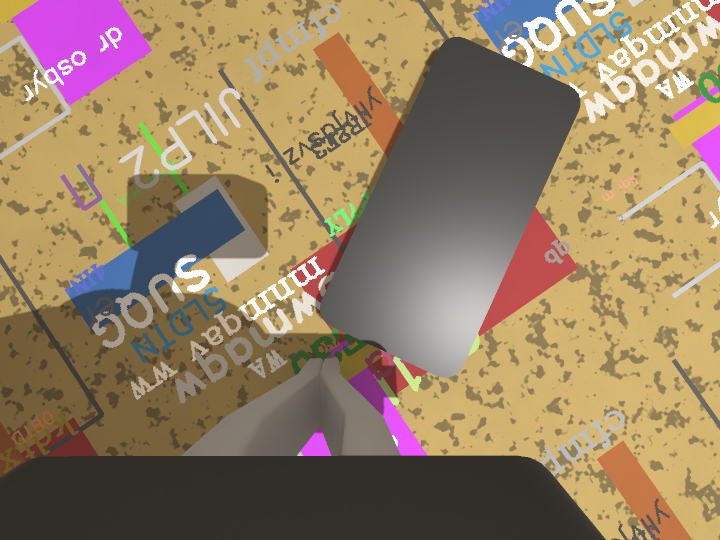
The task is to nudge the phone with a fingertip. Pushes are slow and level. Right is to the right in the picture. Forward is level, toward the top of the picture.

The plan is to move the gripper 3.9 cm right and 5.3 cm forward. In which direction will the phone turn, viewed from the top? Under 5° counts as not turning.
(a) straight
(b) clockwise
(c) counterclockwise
a

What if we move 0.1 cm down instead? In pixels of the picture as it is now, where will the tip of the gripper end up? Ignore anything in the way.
[324, 382]
